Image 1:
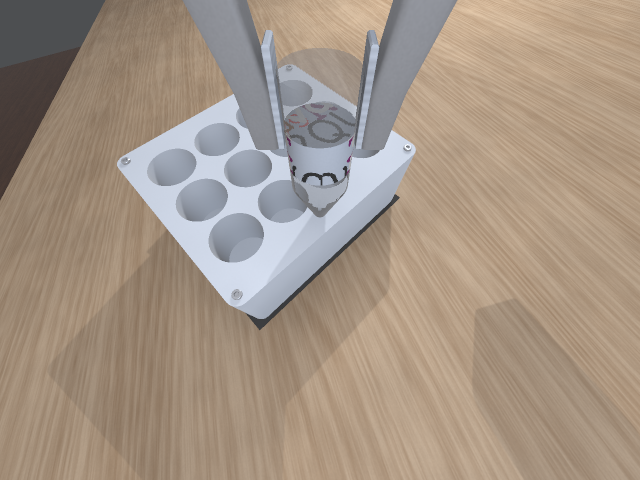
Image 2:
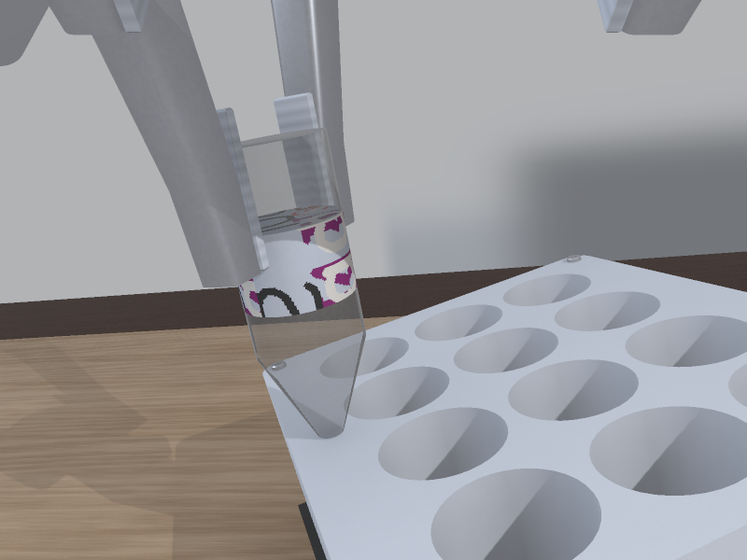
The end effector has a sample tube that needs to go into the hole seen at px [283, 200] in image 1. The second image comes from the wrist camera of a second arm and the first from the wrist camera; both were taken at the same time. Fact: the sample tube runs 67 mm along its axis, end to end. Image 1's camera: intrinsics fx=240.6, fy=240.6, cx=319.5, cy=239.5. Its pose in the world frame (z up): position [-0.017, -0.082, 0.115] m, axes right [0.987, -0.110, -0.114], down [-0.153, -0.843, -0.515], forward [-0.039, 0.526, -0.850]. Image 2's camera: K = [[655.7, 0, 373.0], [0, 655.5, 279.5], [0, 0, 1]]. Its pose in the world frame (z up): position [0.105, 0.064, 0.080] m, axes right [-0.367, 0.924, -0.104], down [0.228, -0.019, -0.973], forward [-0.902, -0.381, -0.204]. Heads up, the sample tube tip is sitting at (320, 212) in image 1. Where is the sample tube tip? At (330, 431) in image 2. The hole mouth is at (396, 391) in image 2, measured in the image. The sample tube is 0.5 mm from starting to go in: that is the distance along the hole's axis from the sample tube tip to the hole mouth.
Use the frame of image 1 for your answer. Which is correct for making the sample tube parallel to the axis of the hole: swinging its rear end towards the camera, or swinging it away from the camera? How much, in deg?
6 degrees towards
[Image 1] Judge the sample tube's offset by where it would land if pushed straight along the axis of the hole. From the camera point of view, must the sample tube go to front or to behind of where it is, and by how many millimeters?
To behind, 10 mm
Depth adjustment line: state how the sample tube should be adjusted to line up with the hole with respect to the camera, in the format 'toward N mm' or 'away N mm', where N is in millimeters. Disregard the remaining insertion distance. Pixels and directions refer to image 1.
away 10 mm
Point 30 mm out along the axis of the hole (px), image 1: (274, 160)
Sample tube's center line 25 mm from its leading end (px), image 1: (320, 177)
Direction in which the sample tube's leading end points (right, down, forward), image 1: [0.00, 0.50, 0.87]
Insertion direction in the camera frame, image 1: [-0.01, 0.41, 0.91]
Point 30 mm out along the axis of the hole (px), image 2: (363, 279)
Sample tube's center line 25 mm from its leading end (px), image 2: (308, 332)
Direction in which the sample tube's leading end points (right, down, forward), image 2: [0.17, 0.94, 0.29]
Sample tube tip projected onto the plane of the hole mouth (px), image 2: (331, 433)
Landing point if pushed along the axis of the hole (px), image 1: (319, 213)
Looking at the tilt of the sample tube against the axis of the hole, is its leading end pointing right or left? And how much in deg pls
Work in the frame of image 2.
5 degrees left
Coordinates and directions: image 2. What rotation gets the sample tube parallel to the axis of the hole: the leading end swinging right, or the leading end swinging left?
Right
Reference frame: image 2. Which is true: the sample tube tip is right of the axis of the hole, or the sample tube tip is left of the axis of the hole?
Left
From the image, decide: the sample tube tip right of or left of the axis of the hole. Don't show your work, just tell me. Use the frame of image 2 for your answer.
Left
